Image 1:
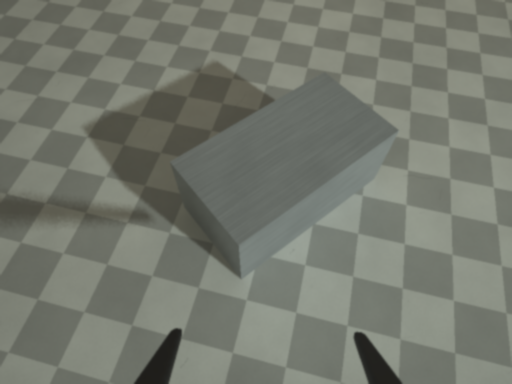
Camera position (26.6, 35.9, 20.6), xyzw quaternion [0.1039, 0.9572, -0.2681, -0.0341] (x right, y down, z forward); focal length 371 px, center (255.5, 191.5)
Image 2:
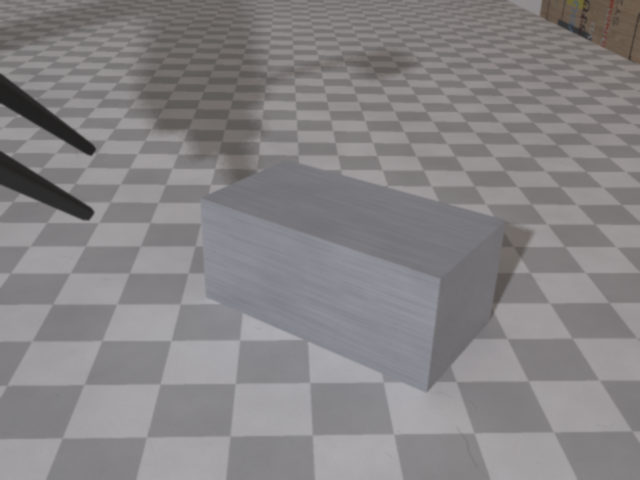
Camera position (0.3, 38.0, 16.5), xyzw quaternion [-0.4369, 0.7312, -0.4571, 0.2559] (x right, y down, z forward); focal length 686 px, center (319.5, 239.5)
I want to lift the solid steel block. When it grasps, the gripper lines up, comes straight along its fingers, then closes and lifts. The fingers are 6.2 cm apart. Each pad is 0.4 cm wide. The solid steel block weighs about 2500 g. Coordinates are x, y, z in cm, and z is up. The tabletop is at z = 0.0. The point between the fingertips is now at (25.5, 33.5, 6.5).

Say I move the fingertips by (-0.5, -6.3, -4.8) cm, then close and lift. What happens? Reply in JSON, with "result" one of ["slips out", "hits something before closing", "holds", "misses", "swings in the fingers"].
{"result": "slips out"}

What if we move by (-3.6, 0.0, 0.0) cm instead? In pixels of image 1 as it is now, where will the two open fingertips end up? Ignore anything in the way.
(277, 310) and (444, 313)

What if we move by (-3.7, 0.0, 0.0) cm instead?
(280, 310) and (446, 313)

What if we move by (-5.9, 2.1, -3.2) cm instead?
(338, 367) and (484, 369)

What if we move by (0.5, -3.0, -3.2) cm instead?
(174, 282) and (305, 285)

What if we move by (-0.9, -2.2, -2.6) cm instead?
(206, 289) and (343, 291)

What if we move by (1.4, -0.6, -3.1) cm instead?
(159, 339) and (301, 341)
